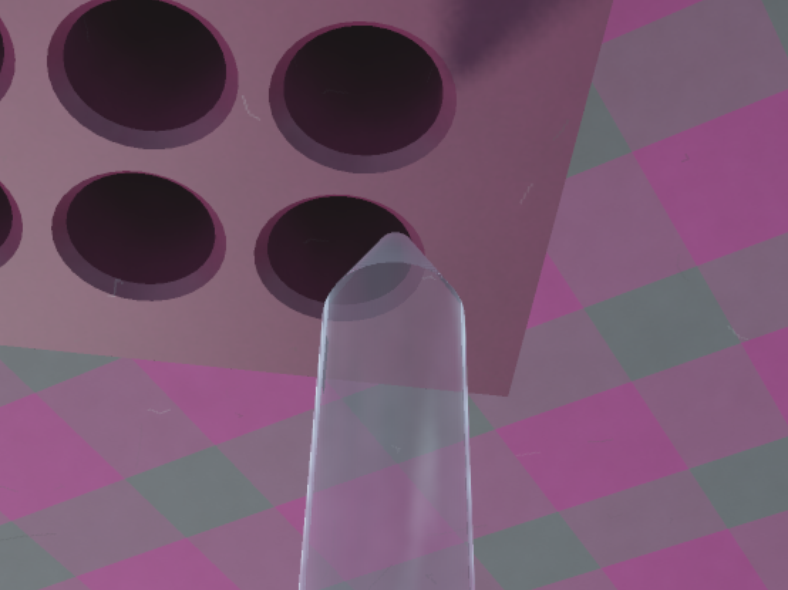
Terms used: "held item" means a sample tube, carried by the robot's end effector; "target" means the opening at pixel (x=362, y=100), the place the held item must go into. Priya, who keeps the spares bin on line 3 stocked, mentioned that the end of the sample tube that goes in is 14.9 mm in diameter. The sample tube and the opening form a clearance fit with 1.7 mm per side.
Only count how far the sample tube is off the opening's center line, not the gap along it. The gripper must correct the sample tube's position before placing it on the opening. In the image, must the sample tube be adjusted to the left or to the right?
To the left

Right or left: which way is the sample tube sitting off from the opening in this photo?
right

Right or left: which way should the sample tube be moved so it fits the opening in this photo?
left

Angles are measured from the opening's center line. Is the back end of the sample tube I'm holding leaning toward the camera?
Yes.

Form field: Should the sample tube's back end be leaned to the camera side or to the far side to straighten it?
The back end should be leaned 7° to the far side.

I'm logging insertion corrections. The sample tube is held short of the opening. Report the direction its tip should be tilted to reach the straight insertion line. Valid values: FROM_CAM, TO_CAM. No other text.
TO_CAM

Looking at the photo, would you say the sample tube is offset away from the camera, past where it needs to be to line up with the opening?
Yes

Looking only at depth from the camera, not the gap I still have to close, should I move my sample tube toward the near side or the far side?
Toward the near side.

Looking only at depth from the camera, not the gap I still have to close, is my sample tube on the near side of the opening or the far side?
It's on the far side.
